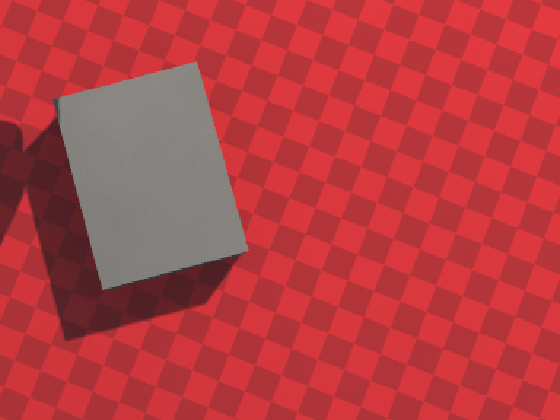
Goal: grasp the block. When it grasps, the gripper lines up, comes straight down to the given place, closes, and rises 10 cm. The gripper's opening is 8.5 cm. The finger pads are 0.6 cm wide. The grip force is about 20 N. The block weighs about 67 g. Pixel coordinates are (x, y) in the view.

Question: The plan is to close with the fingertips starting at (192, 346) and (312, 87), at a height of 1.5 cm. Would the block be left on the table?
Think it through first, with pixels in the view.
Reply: Way in: clear.
The fingers overlap it by 1.6 cm from their tips.
They meet a corner or a slope.
That's too steep for friction to hold.
Answer: Yes.
